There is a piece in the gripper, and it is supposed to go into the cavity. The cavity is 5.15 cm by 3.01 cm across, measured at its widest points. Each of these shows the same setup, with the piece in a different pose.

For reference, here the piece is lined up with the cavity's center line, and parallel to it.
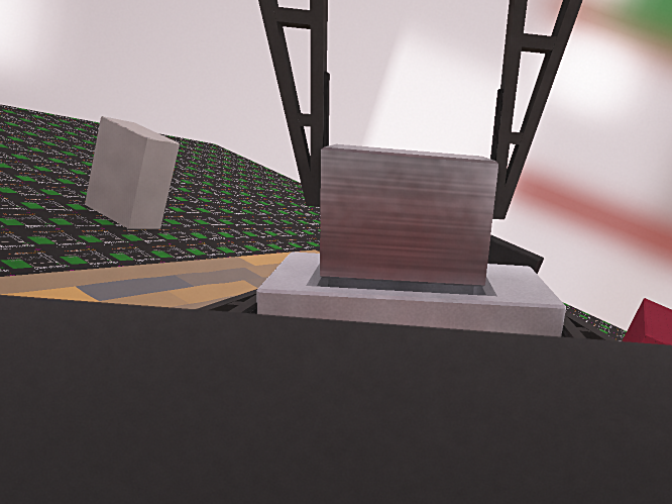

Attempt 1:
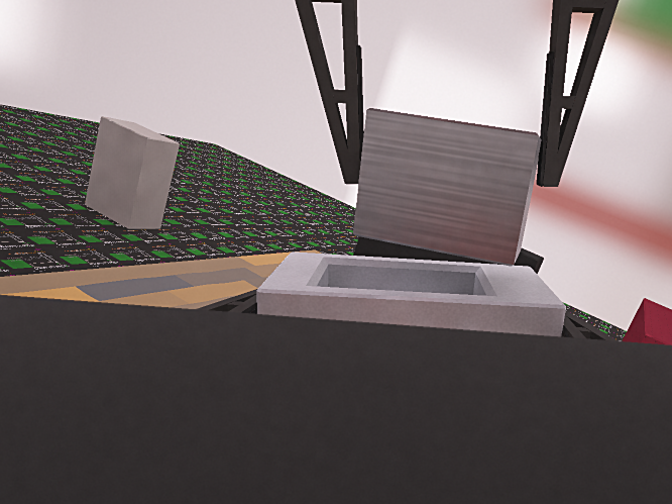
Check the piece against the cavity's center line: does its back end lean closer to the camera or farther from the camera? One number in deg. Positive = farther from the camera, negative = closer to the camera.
2
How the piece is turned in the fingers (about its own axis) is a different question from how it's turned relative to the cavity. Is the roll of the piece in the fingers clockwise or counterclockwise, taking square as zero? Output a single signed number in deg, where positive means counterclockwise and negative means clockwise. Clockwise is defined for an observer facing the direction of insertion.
-17
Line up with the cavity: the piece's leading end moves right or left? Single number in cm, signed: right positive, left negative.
-1.13
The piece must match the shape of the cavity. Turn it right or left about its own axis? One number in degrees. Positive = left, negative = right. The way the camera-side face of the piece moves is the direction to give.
-17
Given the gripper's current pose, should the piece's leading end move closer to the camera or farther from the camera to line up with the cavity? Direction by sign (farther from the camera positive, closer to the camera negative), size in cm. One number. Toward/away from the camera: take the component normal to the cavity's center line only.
-0.04
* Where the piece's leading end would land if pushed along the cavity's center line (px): (438, 277)
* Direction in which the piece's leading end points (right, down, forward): [-0.15, 0.95, 0.26]

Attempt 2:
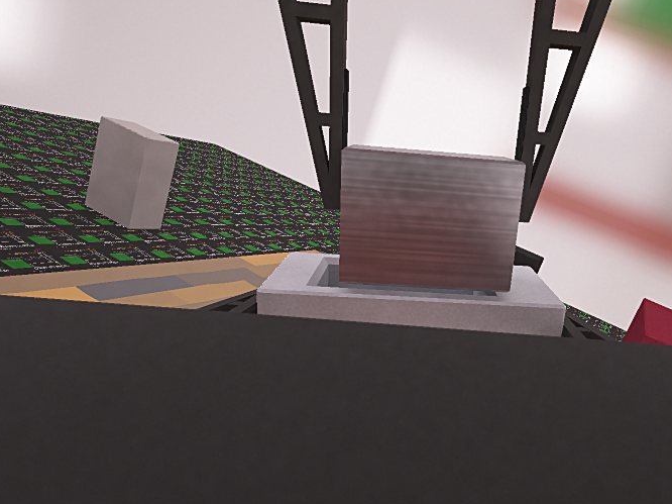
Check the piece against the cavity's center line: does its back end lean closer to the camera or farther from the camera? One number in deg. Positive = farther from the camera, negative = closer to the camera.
0
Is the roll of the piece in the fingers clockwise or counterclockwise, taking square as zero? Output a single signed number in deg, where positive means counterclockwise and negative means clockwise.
0
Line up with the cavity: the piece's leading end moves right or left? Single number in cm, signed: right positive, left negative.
-0.64
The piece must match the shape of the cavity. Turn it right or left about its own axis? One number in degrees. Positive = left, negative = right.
0
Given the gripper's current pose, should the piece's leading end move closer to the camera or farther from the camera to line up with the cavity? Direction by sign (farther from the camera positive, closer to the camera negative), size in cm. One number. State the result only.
0.61
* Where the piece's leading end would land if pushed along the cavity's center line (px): (423, 281)
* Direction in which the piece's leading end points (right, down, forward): [-0.08, 0.95, 0.30]

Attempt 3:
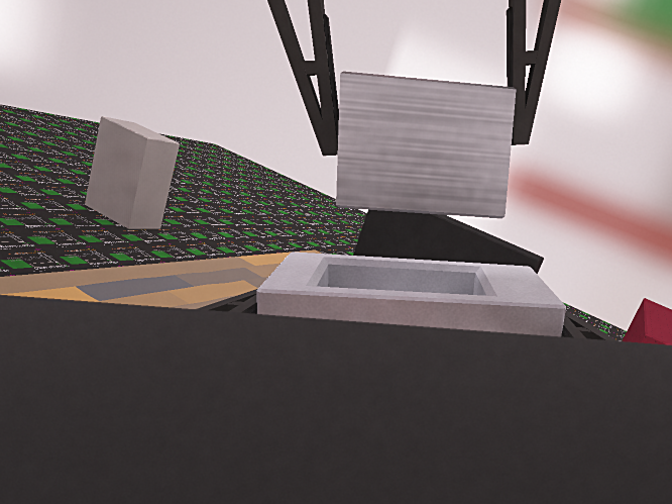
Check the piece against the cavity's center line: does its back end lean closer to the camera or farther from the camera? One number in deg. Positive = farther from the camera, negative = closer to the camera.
8
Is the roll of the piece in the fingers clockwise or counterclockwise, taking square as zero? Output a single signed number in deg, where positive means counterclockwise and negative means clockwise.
1
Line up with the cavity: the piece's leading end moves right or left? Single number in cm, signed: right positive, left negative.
-0.39
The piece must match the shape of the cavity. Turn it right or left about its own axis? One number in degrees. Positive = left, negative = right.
0
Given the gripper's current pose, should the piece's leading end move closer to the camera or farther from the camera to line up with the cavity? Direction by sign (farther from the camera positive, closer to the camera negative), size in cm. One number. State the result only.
-0.20
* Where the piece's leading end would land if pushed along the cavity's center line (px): (415, 274)
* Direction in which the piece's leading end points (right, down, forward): [-0.07, 0.98, 0.16]

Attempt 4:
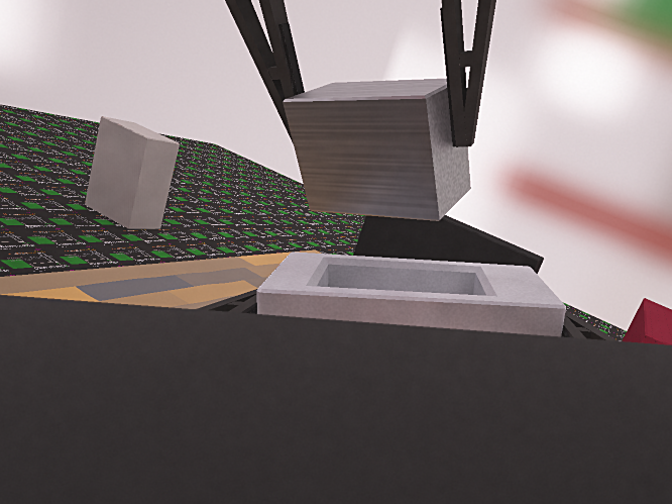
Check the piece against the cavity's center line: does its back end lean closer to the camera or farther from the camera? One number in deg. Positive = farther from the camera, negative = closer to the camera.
-13
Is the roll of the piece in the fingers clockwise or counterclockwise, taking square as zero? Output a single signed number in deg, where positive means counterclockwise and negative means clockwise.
-7
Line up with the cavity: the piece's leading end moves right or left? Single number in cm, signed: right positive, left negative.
0.54
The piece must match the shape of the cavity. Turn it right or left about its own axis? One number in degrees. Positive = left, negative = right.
-28
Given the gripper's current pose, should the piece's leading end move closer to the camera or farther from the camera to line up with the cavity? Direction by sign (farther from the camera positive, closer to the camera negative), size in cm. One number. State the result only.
-1.94
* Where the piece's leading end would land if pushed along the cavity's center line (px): (388, 259)
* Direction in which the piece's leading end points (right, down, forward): [0.10, 0.85, 0.51]

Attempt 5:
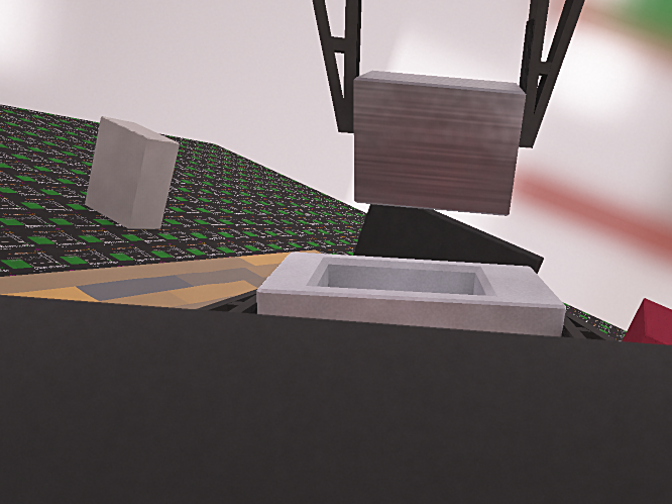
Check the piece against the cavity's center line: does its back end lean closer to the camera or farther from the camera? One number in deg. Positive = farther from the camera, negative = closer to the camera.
-10
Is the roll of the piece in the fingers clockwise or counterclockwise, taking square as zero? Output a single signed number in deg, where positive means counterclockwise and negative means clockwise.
-12
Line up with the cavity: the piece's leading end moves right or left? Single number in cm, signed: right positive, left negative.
-0.84
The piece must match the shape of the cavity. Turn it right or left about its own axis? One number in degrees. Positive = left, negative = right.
-6
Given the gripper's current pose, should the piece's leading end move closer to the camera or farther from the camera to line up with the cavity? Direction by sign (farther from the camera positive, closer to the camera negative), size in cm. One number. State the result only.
-1.54
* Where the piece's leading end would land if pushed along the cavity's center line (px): (429, 264)
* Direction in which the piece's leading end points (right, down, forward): [-0.08, 0.89, 0.46]
